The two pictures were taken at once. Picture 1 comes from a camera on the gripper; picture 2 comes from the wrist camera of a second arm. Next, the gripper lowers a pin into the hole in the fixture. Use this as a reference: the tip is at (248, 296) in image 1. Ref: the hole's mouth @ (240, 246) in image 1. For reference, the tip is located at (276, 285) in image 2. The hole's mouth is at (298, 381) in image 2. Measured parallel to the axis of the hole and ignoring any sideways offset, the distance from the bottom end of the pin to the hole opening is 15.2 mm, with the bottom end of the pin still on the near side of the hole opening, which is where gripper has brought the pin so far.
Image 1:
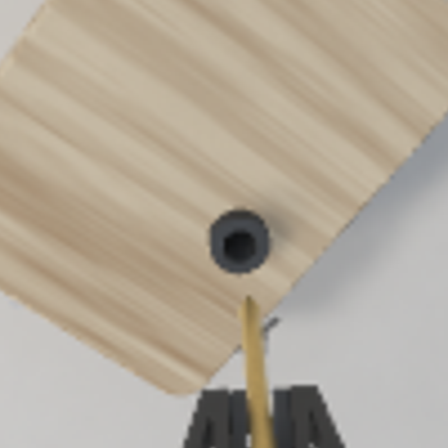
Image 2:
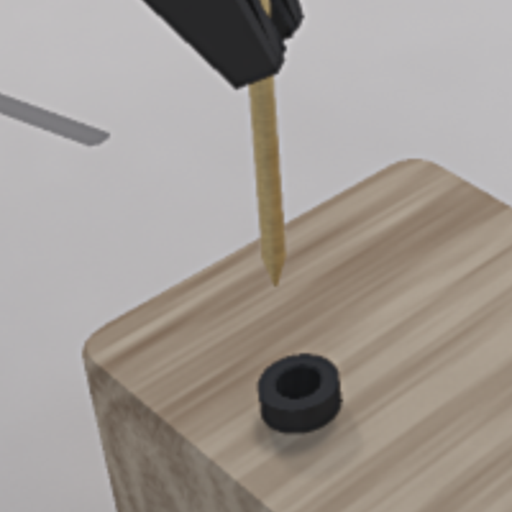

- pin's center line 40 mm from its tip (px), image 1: (263, 446)
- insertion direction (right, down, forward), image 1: [-0.10, -0.52, 0.85]
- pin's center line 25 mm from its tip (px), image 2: (262, 103)
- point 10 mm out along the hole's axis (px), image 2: (290, 319)
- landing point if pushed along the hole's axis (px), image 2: (288, 381)
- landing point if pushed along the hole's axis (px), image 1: (240, 253)
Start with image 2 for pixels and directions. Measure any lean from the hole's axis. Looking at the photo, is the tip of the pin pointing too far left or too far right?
It's pointing too far left.
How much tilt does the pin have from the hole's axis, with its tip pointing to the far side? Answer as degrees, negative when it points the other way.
-2
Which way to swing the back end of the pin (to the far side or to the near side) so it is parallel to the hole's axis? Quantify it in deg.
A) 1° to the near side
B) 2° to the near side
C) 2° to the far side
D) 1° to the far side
B
